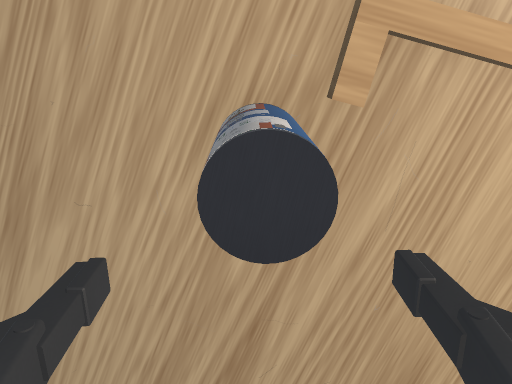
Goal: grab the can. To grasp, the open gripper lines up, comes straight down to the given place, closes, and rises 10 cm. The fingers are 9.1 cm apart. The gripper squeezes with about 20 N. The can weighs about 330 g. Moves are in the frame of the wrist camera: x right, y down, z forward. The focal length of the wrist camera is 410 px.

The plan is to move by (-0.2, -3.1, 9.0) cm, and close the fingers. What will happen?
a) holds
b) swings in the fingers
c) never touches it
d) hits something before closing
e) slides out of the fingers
a

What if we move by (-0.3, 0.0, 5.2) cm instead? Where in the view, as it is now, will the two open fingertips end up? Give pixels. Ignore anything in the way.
(143, 250) and (346, 245)

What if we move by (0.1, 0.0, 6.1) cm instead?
(157, 248) and (351, 243)

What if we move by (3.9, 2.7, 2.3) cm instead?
(234, 333) and (475, 326)

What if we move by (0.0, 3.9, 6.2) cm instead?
(156, 330) and (349, 325)
